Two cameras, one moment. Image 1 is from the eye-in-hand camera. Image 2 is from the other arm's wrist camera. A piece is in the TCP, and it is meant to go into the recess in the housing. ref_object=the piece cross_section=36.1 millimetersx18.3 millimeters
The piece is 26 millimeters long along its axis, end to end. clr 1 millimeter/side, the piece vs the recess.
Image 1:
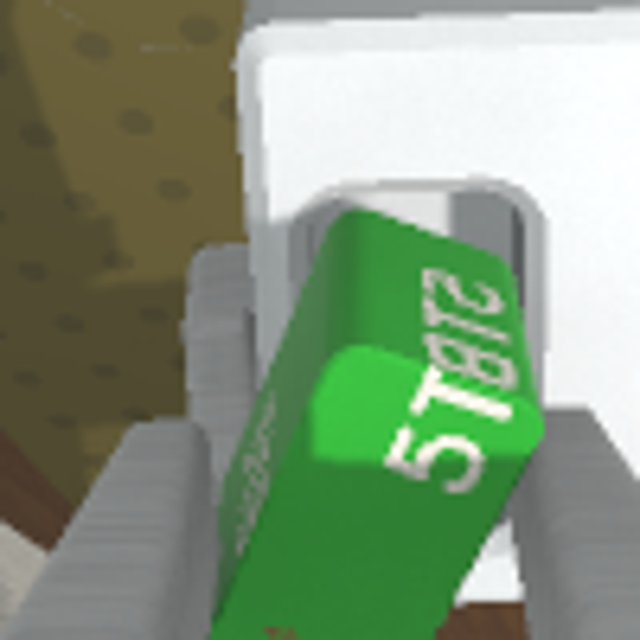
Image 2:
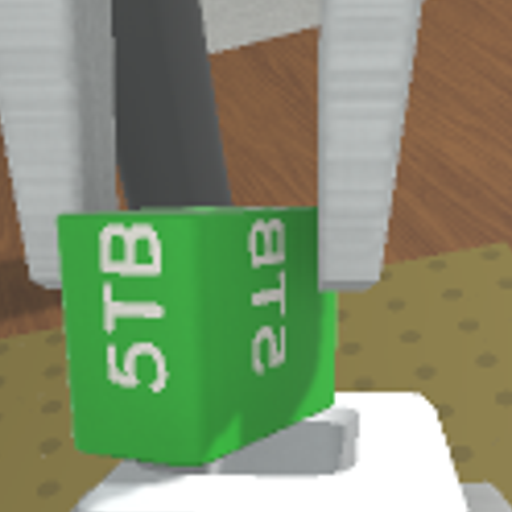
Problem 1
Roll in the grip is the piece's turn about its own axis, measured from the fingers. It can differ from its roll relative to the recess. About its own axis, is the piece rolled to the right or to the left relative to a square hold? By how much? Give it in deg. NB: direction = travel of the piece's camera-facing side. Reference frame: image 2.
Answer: 23° left
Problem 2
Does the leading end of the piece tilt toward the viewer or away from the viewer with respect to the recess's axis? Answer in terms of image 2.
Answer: Away
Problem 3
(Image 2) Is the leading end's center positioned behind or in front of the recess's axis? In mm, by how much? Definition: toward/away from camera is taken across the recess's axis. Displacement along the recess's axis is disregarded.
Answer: 1 mm behind
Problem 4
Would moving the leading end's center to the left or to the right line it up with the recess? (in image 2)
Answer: Right
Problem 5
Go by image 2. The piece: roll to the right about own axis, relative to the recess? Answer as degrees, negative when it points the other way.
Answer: -23
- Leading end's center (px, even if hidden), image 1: (361, 389)
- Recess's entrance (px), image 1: (420, 383)
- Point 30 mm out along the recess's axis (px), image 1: (437, 561)
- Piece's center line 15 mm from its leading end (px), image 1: (362, 476)
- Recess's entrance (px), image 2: (261, 434)
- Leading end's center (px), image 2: (215, 425)
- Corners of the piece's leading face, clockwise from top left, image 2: (67, 450), (230, 392), (339, 403), (195, 469)
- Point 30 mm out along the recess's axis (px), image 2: (259, 183)
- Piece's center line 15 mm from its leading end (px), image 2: (211, 304)
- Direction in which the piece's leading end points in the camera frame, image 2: [0.01, 0.96, 0.29]
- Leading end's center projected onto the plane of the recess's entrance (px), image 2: (215, 433)
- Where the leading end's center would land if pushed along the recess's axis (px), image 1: (361, 384)
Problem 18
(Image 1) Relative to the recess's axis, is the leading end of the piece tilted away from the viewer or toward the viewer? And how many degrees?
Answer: 3° toward
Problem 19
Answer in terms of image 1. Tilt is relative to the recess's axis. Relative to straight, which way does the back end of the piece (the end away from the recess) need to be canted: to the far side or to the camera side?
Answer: Camera side
